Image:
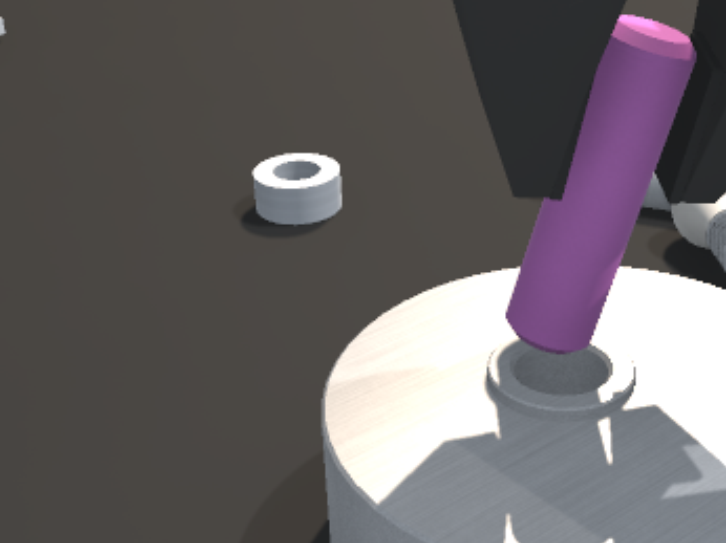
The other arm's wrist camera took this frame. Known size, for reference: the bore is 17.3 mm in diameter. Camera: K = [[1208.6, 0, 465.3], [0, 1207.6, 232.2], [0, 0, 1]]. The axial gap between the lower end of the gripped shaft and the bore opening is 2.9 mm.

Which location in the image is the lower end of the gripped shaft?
(545, 335)
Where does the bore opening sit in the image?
(561, 365)
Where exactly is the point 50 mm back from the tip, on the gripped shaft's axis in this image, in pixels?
(632, 87)
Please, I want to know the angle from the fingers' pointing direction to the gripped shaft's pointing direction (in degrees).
16°
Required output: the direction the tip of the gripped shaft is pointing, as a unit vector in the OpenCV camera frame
[-0.27, 0.88, 0.40]
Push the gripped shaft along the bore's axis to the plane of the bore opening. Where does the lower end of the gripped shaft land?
(544, 348)
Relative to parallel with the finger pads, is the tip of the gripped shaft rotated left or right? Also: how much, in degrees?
Left, 9°
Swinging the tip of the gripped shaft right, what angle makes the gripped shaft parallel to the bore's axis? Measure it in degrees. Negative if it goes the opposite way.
16
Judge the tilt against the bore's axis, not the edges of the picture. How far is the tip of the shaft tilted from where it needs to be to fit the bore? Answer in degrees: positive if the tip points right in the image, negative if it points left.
-16°
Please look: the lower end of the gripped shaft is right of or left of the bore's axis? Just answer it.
Left
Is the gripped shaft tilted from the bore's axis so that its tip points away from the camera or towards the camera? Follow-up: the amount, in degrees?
Towards, 4°
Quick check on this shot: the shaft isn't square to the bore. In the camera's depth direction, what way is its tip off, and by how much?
Toward the camera, 4°
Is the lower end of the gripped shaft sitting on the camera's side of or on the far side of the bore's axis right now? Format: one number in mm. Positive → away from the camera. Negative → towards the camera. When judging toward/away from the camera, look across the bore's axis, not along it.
6
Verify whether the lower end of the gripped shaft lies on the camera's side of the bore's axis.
No
